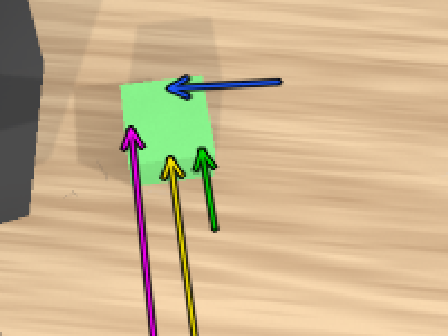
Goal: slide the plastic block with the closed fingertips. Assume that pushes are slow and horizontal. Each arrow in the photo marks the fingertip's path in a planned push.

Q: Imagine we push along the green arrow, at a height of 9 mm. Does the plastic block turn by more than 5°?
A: Yes
